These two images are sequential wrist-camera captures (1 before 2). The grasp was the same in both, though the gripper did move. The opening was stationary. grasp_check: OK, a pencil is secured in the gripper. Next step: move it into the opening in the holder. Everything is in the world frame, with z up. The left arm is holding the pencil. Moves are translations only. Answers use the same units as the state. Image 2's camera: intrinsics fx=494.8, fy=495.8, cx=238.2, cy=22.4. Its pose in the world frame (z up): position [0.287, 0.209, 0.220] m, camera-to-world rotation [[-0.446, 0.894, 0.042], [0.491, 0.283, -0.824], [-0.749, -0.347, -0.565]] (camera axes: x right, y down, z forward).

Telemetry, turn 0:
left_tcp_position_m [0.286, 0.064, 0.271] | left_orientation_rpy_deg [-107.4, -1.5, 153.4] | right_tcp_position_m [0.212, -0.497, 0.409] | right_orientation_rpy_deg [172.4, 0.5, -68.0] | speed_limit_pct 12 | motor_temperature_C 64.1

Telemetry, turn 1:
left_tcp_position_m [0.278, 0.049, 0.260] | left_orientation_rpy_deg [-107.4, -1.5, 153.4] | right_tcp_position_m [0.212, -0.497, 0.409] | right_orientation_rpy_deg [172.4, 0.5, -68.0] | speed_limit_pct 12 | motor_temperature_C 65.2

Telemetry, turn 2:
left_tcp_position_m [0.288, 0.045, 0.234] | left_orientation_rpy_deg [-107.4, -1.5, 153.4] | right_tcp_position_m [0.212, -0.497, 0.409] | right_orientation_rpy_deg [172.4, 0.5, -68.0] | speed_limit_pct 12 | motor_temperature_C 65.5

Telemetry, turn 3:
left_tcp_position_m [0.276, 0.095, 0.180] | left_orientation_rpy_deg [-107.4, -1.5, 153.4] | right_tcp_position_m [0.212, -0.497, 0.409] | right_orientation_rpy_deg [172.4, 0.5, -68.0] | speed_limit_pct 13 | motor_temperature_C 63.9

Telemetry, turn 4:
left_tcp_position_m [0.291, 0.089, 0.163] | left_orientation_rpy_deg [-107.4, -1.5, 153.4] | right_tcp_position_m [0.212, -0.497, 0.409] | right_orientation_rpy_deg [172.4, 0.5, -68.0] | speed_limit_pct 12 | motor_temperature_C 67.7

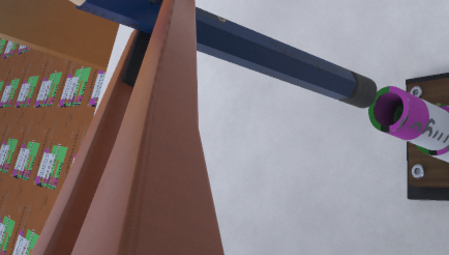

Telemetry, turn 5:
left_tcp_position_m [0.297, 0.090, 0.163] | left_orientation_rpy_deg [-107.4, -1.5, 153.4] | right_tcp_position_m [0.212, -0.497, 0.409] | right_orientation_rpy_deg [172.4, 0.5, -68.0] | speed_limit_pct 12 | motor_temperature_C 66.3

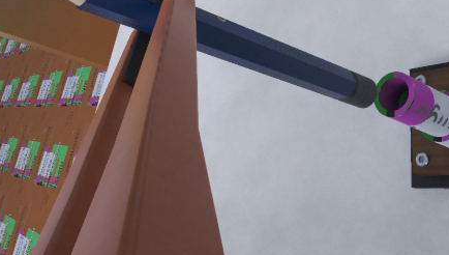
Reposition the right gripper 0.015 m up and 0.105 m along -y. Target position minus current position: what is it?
[0.000, -0.105, 0.015]
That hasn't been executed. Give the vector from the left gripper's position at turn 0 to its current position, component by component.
[0.011, 0.026, -0.108]
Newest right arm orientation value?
[172.4, 0.5, -68.0]
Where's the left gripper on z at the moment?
0.163
